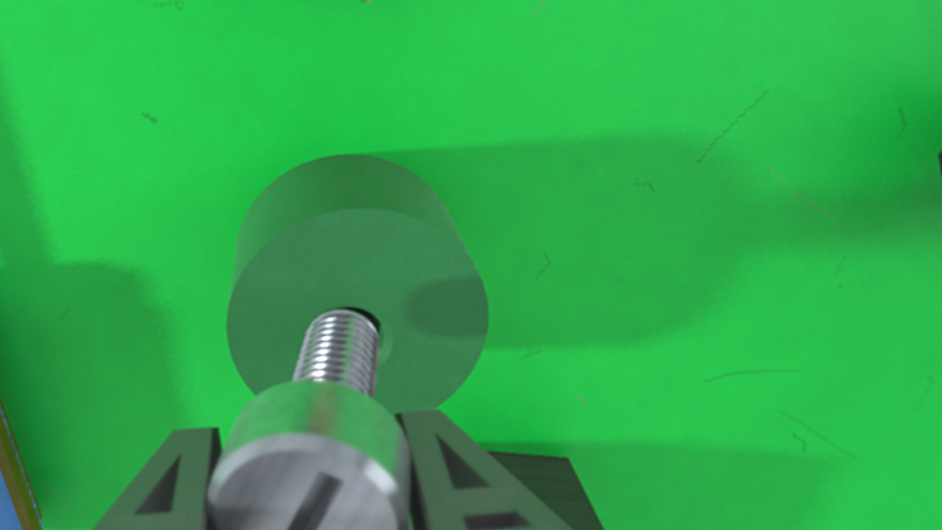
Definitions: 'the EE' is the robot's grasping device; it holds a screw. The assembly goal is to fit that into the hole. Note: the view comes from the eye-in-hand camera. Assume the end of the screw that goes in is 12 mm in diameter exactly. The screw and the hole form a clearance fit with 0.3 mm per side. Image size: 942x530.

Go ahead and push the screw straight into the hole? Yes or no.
No. Swing the screw's rear end 10° right and 4° farther from the camera, pivoting on its tip. Move the screw 1 mm right and 6 mm farther from the camera. Then push it straight in.
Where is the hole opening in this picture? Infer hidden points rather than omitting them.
(348, 342)
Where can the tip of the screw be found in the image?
(342, 340)
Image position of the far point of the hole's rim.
(352, 371)
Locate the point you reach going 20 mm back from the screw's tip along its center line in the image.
(327, 414)
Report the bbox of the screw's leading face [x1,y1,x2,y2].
[307, 308, 379, 371]
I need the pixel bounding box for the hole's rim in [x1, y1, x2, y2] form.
[312, 311, 384, 372]
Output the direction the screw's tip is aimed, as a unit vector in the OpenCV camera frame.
[0.15, -0.40, 0.91]
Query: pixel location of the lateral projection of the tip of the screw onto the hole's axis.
(352, 369)
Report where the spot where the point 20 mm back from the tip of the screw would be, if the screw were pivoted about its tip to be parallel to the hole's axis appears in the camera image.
(353, 420)
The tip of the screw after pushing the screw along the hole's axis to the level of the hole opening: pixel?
(339, 314)
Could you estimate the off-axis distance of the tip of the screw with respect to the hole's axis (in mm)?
6
